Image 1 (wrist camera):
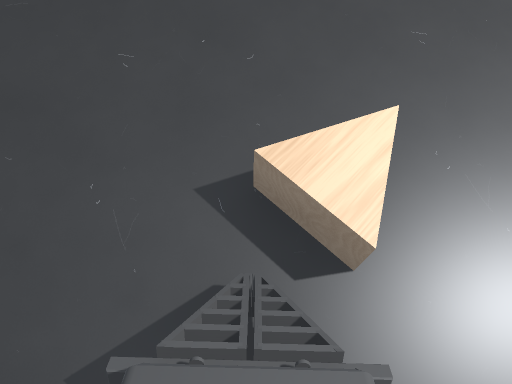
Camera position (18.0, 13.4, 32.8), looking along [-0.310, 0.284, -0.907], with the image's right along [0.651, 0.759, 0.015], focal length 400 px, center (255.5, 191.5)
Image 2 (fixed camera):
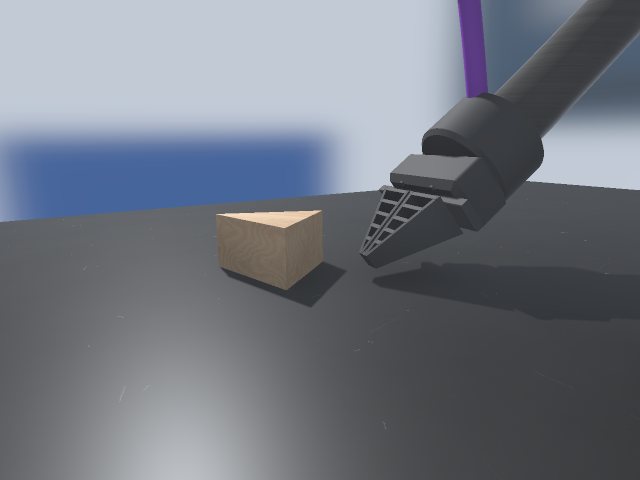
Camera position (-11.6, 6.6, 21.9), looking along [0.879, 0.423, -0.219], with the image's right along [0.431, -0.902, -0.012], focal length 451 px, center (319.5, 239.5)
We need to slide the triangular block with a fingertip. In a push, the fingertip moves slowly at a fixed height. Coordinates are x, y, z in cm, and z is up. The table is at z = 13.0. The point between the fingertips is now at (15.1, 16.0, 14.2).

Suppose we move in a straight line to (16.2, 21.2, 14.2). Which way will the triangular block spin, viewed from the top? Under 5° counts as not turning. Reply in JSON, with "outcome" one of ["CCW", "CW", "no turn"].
{"outcome": "CCW"}

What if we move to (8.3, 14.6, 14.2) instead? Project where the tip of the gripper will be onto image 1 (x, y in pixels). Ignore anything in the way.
(142, 198)
